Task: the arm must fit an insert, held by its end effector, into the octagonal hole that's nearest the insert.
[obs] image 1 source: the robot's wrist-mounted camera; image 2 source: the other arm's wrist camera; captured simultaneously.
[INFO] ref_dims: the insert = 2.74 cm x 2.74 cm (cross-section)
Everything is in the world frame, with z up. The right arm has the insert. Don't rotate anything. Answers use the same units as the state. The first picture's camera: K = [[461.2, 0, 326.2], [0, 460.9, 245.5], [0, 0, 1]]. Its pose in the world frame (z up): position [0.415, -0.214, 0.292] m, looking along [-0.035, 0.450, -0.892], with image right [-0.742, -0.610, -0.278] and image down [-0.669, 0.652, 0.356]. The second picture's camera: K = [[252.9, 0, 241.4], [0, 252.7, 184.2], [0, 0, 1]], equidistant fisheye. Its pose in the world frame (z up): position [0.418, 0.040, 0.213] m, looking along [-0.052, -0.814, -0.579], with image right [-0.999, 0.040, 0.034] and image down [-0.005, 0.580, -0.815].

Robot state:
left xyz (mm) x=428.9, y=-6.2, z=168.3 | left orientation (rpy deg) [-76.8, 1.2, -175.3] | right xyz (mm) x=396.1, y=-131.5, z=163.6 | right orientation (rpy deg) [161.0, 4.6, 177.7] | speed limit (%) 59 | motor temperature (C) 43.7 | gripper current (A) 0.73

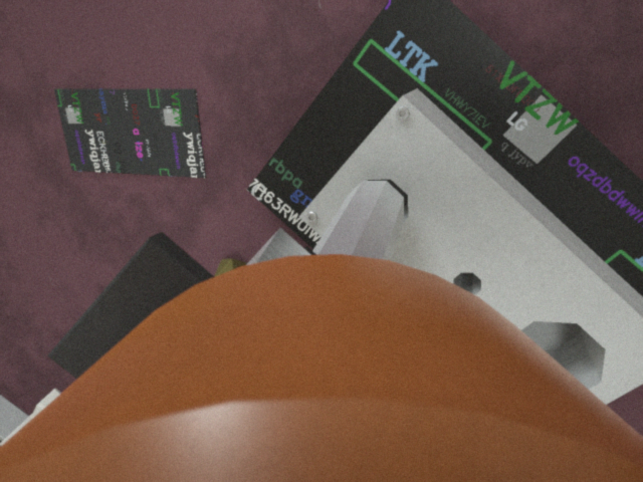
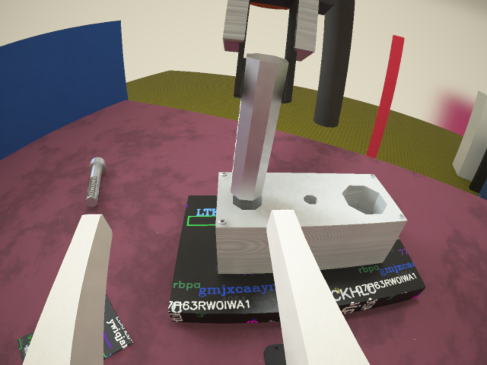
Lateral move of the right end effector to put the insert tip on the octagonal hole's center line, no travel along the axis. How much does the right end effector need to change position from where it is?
x=-2.1, y=1.4, z=0.0

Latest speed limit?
59%

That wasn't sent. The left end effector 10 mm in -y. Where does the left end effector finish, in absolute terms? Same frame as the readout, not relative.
x=428.9, y=-16.2, z=168.3
